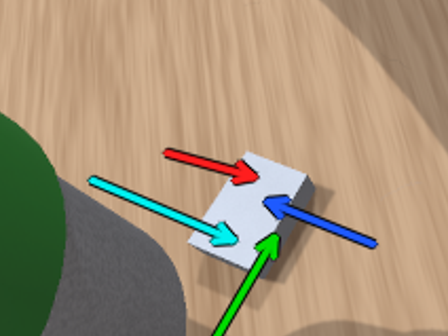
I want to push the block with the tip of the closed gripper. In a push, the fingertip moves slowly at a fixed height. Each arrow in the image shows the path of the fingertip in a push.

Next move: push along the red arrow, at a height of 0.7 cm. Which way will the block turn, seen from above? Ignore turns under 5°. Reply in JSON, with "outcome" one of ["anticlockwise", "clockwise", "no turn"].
{"outcome": "clockwise"}
